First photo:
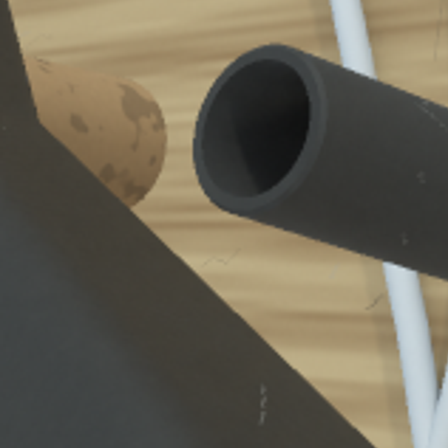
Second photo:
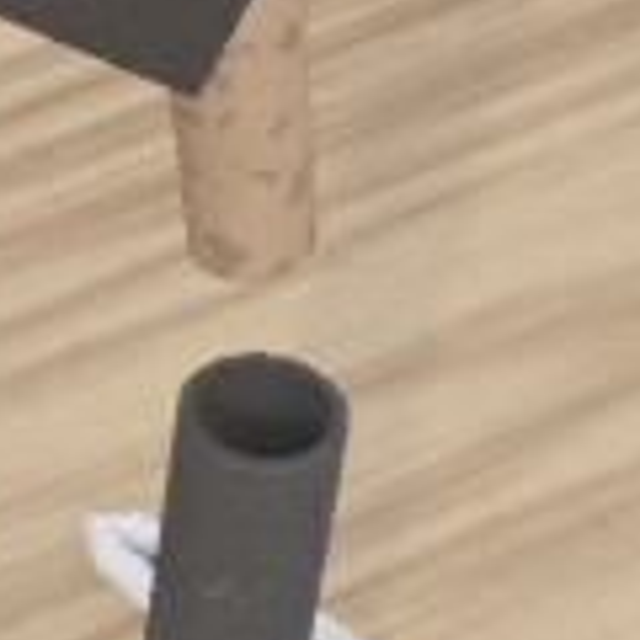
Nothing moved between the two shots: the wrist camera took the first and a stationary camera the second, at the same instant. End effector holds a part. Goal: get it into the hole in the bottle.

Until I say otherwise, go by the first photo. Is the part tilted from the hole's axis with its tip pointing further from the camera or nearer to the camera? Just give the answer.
Further
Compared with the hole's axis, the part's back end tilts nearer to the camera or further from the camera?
Nearer
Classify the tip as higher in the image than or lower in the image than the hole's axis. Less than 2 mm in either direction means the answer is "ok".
Lower
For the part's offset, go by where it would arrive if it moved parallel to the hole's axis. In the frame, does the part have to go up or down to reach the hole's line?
It has to go up in the frame.
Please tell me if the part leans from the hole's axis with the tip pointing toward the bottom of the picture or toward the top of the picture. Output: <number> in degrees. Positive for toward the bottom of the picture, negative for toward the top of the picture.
-6
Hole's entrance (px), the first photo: (254, 128)
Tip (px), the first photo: (112, 145)
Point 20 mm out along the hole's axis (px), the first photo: (82, 68)
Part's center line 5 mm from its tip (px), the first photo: (71, 139)
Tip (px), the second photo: (252, 239)
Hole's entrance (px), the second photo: (264, 409)
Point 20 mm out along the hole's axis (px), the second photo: (291, 236)
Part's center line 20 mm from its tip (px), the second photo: (236, 51)
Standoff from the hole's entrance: 15.4 mm
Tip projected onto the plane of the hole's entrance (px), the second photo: (232, 371)
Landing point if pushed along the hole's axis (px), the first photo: (243, 188)
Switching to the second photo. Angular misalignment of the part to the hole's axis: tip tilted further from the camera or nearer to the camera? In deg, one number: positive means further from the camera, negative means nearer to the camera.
-1
